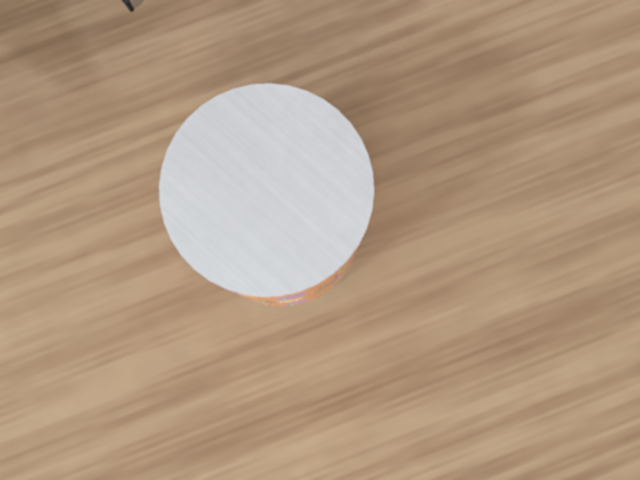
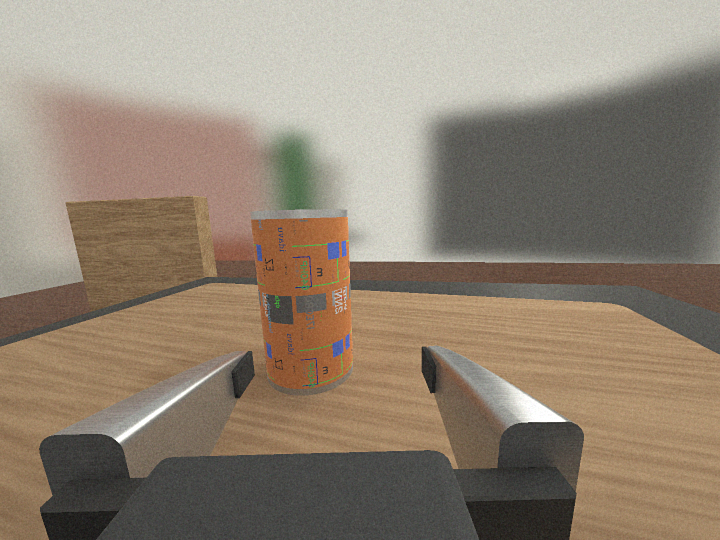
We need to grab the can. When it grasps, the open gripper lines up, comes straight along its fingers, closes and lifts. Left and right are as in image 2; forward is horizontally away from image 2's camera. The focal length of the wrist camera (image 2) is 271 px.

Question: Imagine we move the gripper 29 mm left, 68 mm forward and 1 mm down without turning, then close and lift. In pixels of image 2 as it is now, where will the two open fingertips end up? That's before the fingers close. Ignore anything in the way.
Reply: [250, 308] and [353, 306]

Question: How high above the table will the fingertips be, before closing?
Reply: 60 mm

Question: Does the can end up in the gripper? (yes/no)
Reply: no

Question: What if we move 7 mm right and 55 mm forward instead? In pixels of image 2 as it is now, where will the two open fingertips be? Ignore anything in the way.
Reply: [301, 313] and [413, 310]

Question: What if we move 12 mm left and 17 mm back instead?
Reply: [200, 389] and [397, 384]

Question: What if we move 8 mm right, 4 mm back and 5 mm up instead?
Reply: [270, 357] and [446, 352]

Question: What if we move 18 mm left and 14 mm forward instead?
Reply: [225, 347] and [374, 343]

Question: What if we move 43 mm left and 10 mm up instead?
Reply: [142, 343] and [312, 338]

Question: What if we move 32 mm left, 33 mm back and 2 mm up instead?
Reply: [96, 420] and [334, 413]

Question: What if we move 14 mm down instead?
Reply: [257, 394] and [420, 389]

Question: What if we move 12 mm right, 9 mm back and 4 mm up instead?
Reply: [276, 364] and [459, 359]
